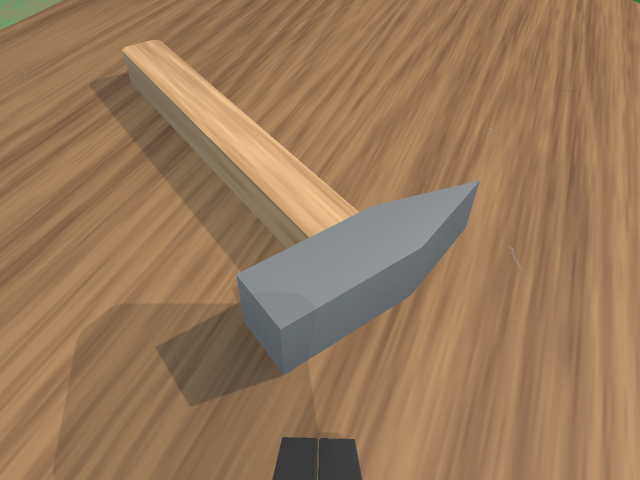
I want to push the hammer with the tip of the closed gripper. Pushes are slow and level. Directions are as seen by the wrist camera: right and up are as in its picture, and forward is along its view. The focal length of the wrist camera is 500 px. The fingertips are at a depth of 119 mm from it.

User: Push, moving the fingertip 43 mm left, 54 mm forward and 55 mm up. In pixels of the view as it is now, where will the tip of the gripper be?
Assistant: (193, 229)

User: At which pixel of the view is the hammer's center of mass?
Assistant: (337, 250)

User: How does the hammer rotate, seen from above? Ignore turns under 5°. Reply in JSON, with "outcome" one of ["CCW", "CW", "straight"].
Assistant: {"outcome": "CW"}

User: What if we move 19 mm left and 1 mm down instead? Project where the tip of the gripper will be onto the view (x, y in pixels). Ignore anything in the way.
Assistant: (237, 460)

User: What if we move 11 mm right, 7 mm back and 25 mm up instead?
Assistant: (367, 357)
